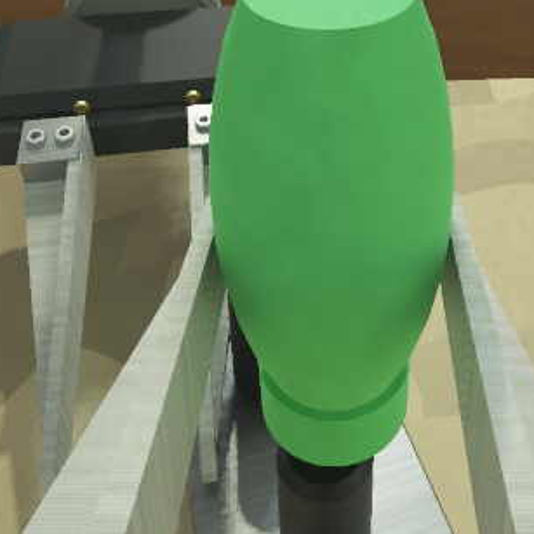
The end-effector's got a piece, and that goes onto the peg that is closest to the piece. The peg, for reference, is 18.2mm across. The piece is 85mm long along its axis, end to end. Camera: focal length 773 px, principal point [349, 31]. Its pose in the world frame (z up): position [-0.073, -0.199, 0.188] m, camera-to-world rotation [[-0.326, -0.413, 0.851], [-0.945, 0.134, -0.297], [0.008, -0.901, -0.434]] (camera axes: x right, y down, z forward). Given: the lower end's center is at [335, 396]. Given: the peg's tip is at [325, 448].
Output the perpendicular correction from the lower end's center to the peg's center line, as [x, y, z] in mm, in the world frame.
[-4.0, 3.3, 0.0]
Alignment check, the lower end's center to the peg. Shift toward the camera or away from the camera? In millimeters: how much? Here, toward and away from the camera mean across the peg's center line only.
toward, 5 mm
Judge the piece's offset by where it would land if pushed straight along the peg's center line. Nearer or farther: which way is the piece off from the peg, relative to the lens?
Farther
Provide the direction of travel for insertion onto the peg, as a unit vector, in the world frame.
[0.00, 0.00, -1.00]
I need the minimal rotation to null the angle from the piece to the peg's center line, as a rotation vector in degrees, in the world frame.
[2, 3, 0]
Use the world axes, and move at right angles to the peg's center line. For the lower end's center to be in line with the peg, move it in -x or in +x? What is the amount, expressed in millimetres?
-x, 4 mm
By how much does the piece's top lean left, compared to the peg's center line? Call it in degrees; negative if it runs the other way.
0.6
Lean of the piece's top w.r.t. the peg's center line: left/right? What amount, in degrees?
left, 0.6 degrees
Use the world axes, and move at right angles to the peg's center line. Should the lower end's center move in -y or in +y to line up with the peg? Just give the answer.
+y
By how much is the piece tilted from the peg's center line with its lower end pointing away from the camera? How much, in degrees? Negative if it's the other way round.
3.5
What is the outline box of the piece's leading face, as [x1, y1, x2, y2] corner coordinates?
[262, 336, 407, 467]
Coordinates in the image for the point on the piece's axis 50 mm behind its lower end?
[332, 190]
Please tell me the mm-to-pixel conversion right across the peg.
5.4
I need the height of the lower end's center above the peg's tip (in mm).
8 mm
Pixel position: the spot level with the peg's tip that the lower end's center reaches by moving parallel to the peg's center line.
[334, 424]
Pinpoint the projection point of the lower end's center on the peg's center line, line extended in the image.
[324, 419]
